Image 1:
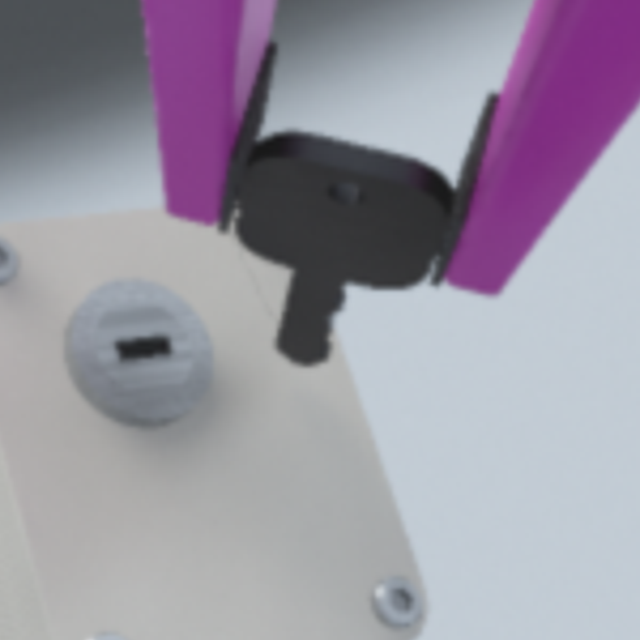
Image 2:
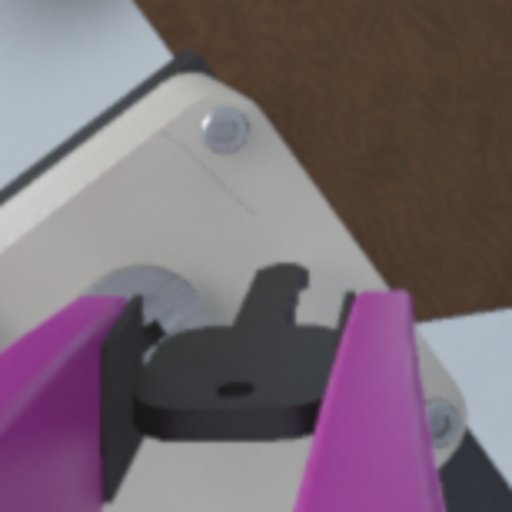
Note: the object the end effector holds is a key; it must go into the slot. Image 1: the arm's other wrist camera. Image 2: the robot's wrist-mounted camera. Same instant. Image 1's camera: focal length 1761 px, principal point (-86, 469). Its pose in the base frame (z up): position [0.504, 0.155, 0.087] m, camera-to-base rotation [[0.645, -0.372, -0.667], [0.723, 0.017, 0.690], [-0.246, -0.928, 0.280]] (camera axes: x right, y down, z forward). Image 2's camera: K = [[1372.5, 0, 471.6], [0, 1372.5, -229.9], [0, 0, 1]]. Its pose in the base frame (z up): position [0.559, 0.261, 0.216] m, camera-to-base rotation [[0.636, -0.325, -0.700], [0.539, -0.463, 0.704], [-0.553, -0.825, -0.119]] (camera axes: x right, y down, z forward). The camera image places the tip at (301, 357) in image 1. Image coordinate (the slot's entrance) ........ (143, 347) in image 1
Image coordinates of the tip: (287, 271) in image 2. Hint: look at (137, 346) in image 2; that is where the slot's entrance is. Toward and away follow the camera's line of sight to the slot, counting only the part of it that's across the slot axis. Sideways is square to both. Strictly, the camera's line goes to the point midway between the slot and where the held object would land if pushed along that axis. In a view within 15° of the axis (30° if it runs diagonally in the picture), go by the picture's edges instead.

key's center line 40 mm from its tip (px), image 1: (347, 187)
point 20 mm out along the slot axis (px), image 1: (213, 277)
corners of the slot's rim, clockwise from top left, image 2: (105, 358), (155, 317), (168, 334), (118, 376)
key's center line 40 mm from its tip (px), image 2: (237, 400)
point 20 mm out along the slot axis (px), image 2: (158, 395)
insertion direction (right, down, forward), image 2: [-0.35, 0.10, 0.93]
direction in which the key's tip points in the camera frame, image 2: [0.00, 0.02, 1.00]
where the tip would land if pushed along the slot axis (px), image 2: (283, 267)
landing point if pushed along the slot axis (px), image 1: (294, 363)
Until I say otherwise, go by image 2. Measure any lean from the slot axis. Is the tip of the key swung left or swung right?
It's swung right.
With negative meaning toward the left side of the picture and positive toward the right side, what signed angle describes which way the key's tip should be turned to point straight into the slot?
-20°
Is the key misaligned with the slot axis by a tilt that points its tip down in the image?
no
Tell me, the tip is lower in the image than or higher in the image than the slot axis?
higher
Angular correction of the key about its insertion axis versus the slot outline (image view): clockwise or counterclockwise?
counterclockwise
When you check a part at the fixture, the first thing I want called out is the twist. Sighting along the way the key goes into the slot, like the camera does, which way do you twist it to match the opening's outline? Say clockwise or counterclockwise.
counterclockwise
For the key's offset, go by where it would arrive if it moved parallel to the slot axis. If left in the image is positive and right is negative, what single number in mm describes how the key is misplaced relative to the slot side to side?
-19.5 mm
